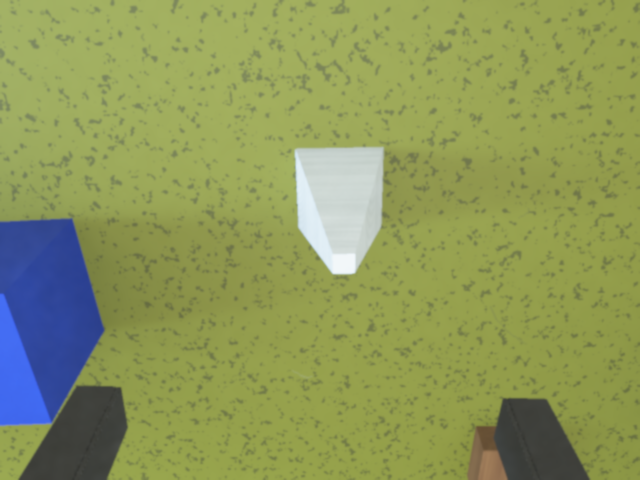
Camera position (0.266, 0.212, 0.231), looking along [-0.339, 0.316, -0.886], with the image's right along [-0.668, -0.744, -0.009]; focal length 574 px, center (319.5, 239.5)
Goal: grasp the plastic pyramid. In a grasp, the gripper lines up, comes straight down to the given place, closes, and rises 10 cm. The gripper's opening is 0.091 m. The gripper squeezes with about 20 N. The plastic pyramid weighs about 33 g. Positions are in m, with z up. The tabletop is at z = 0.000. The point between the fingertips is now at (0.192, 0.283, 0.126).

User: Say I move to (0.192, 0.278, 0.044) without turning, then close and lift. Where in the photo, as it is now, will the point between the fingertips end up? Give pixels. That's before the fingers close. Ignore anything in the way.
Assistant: (326, 241)

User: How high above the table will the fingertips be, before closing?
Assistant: 0.044 m

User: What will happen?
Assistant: It's held firmly, and lifts cleanly.

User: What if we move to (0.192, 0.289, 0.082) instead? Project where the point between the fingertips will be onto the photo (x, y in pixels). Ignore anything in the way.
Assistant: (300, 320)

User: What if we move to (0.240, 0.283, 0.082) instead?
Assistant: (200, 203)
